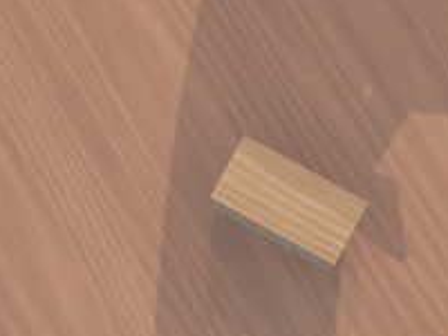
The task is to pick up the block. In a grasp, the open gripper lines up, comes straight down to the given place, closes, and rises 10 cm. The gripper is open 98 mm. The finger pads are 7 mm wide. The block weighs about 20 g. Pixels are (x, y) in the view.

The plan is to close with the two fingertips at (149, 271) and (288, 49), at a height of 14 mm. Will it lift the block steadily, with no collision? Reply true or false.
false
